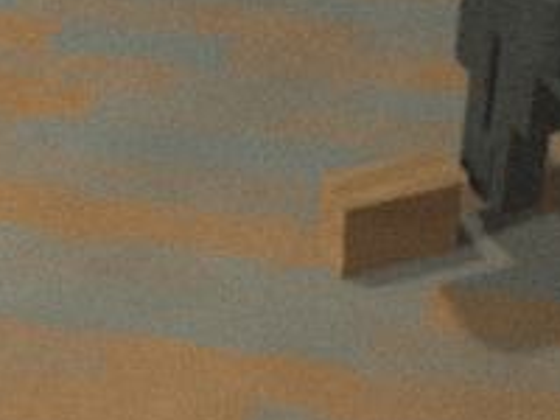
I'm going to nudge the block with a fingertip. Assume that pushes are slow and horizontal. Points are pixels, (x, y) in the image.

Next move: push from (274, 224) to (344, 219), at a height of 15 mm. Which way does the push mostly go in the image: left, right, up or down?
right

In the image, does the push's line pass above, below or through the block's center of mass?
Through it

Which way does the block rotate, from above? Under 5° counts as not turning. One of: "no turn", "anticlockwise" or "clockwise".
no turn
